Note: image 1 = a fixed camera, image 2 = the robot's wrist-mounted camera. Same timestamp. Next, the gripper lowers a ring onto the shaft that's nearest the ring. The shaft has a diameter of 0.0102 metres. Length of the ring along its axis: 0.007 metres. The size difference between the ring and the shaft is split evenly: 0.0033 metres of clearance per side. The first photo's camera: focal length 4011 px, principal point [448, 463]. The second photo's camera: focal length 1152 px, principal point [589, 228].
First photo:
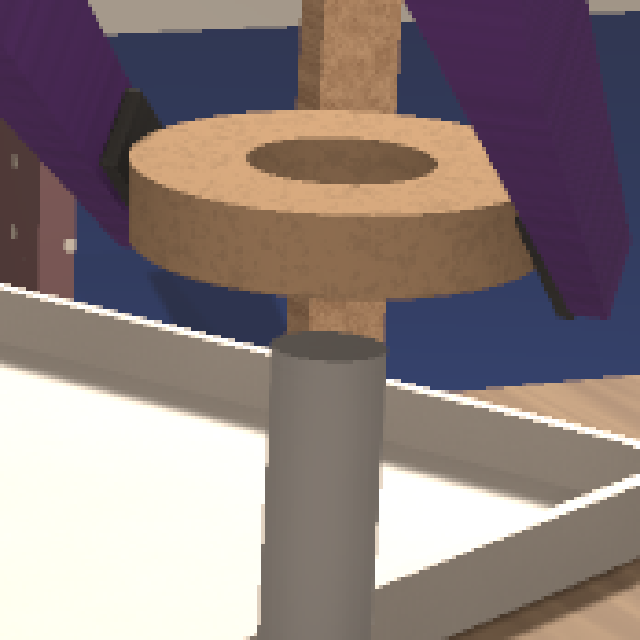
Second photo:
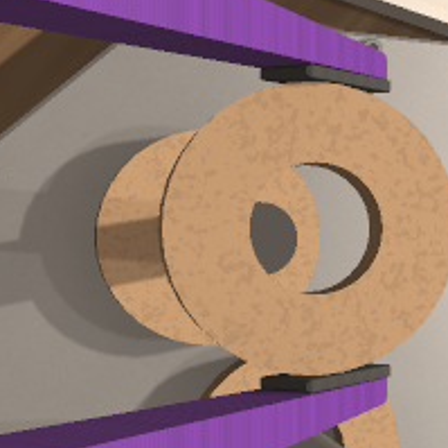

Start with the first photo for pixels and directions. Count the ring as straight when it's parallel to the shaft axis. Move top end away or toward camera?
away

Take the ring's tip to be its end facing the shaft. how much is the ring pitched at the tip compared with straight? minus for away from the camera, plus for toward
-2°

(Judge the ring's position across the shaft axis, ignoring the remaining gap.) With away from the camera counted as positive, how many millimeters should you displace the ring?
-5 mm

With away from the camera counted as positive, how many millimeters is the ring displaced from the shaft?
5 mm
